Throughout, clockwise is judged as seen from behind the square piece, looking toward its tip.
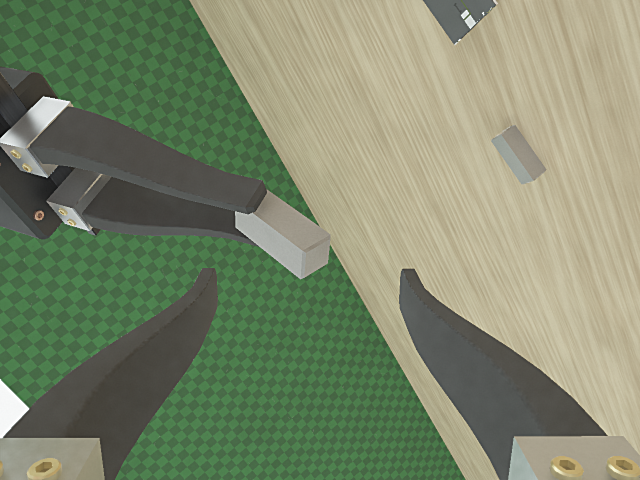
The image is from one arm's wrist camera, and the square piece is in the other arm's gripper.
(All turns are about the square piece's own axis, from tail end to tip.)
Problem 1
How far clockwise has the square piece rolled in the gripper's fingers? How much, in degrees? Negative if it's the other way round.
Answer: -18.0
